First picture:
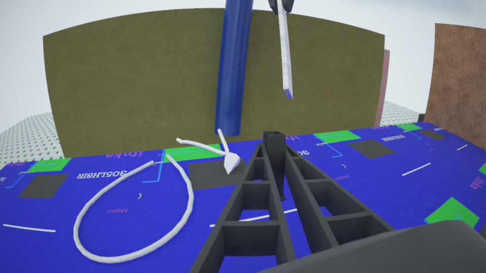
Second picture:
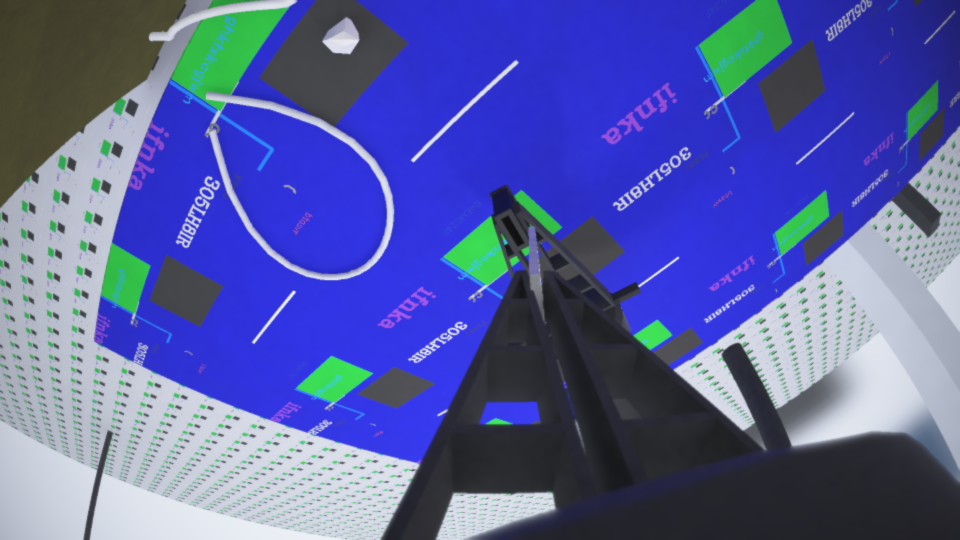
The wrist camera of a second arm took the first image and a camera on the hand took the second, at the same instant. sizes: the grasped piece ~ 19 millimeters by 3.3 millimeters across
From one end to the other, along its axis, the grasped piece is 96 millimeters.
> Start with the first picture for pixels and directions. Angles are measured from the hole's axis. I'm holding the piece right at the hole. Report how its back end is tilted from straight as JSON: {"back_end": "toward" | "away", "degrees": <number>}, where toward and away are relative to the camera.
{"back_end": "away", "degrees": 15}
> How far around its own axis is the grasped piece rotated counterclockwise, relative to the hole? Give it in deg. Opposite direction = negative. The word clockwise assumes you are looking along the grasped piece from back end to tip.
-21
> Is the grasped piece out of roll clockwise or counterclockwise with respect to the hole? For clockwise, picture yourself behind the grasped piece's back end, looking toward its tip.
Clockwise
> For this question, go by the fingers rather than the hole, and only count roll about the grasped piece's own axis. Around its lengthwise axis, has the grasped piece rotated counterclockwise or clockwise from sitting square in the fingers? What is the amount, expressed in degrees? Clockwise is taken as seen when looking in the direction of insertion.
9° counterclockwise
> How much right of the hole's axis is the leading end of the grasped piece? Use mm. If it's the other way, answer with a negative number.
9.8
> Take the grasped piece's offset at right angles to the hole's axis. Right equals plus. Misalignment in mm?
9.8 mm
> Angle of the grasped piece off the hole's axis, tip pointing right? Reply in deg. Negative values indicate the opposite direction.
1
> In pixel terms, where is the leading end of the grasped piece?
[288, 94]
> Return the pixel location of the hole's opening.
[273, 132]
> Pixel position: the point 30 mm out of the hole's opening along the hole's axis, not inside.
[273, 87]
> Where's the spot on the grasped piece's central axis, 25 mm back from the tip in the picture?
[286, 61]
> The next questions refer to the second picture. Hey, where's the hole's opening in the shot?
[513, 231]
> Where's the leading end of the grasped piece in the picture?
[533, 244]
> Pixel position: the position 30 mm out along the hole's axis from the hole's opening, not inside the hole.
[517, 254]
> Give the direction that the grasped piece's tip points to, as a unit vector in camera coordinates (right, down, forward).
[0.11, -0.25, 0.96]
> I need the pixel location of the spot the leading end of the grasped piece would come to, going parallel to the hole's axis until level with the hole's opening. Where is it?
[528, 225]
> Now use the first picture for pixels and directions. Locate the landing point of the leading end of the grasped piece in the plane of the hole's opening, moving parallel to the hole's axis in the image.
[288, 132]
